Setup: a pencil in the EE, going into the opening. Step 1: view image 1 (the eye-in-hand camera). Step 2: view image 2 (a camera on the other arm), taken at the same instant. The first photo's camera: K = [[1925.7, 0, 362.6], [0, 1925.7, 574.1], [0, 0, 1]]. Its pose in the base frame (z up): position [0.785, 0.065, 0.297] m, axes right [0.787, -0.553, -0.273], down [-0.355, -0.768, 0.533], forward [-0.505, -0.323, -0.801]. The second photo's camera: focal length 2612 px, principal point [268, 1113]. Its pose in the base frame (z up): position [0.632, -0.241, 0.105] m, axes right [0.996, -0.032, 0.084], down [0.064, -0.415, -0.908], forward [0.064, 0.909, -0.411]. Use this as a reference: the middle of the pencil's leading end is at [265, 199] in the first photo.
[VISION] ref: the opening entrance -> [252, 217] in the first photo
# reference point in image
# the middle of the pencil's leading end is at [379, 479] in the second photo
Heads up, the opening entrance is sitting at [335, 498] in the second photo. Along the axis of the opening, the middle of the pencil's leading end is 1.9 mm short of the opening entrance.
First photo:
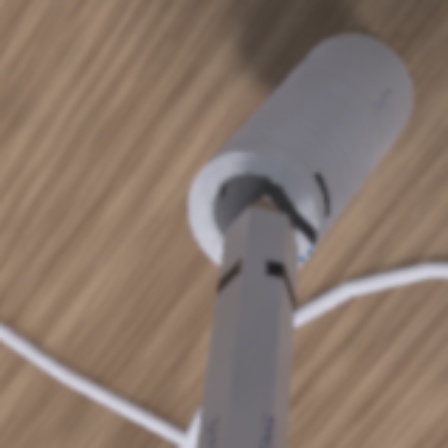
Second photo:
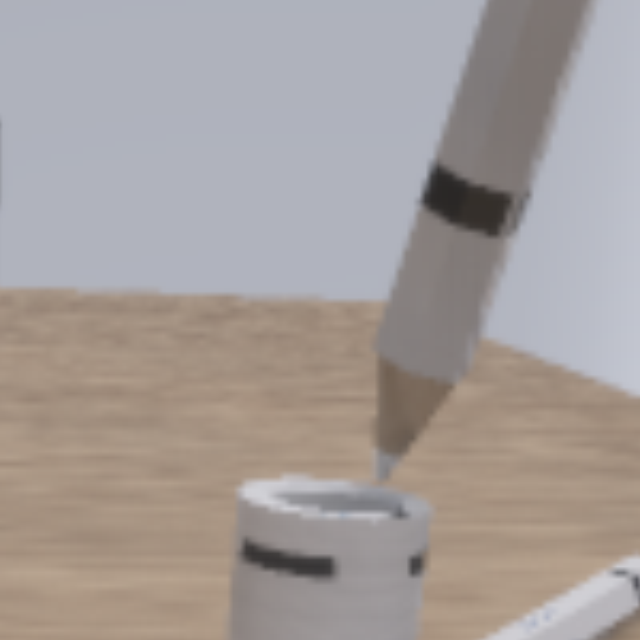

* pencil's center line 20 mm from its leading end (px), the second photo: [444, 290]

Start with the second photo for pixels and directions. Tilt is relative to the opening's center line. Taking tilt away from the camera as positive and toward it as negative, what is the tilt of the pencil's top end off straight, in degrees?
-10°
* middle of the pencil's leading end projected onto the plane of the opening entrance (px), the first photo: [270, 194]
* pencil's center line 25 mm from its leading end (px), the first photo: [258, 281]

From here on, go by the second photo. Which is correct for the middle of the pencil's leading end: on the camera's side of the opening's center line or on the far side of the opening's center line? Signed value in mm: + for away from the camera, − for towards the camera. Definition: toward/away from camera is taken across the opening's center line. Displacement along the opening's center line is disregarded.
1.9

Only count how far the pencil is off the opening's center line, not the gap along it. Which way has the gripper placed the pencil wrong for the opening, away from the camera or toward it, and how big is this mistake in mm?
Away from the camera, 1.9 mm.

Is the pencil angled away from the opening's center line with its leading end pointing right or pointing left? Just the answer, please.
left
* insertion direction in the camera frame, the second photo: [-0.08, 0.91, 0.41]
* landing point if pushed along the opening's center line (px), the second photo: [377, 498]
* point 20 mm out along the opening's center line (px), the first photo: [205, 274]

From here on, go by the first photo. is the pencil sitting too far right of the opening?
yes

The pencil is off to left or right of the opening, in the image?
Right

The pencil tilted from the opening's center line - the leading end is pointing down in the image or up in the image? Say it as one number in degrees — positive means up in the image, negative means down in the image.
2

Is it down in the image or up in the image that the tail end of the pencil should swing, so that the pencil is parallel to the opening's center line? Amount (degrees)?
2° up
